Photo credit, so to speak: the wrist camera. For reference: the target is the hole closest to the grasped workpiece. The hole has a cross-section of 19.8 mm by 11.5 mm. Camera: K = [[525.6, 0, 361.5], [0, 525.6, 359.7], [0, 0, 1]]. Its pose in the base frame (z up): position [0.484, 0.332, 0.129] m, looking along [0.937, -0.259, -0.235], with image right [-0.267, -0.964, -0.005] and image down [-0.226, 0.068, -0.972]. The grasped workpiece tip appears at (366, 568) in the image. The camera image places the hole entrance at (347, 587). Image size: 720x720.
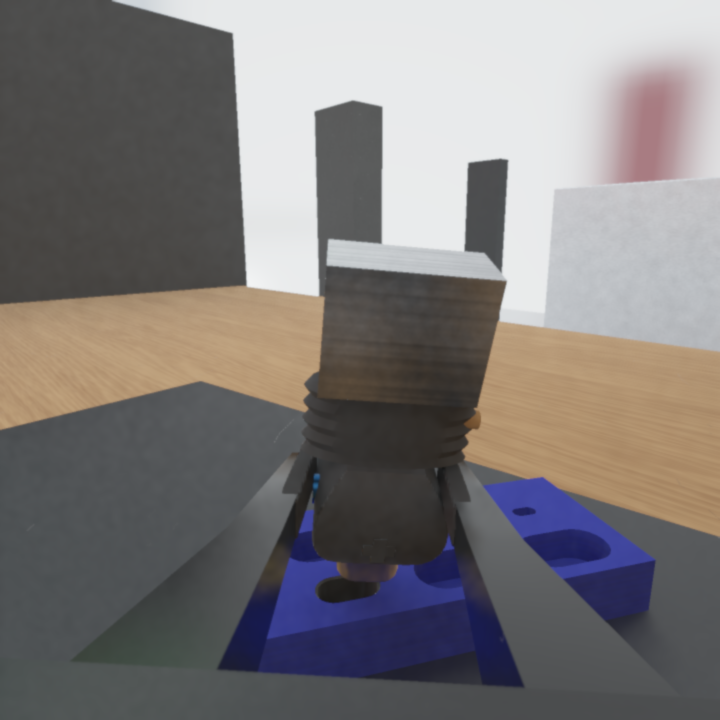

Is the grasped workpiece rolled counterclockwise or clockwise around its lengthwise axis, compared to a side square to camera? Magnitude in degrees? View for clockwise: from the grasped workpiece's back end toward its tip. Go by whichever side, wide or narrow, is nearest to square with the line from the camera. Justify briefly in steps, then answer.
Across its tip, its midline runs from (338, 566) to (394, 569)
Square to the camera, that would run from (338, 563) to (394, 573)
So it's rolled about 9° counterclockwise
Answer: counterclockwise, 9 degrees

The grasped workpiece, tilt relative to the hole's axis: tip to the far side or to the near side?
far side

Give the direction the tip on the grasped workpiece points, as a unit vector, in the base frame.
[0.26, 0.04, -0.97]

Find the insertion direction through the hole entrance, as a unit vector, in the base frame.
[0.00, 0.00, -1.00]

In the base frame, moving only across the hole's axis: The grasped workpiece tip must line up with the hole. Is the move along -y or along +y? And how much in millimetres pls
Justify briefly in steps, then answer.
Move right ≈ -5.9 mm, along [-0.25, -0.97, 0.00]
Move to the far side ≈ -0.1 mm, along [0.97, -0.25, 0.00]
y: -5.9 × -0.97 + -0.1 × -0.25 = 5.7 mm
Answer: +y, 5.7 mm

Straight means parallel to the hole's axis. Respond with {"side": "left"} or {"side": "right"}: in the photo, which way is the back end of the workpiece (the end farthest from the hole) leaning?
{"side": "right"}

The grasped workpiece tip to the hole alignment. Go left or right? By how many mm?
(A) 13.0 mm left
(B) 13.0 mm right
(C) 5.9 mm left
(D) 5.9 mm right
C

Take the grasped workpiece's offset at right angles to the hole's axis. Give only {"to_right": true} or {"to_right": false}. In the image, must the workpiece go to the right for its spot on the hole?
{"to_right": false}

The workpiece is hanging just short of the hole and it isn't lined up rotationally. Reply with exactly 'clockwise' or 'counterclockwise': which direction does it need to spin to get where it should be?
counterclockwise

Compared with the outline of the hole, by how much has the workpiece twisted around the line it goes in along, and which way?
Clockwise, 13°.
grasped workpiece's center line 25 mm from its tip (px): (375, 508)
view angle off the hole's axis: 53 degrees
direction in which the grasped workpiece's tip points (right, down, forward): [-0.10, 0.88, 0.46]
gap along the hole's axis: 6.7 mm
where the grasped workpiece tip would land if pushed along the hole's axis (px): (366, 586)
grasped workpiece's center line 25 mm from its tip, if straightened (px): (366, 495)
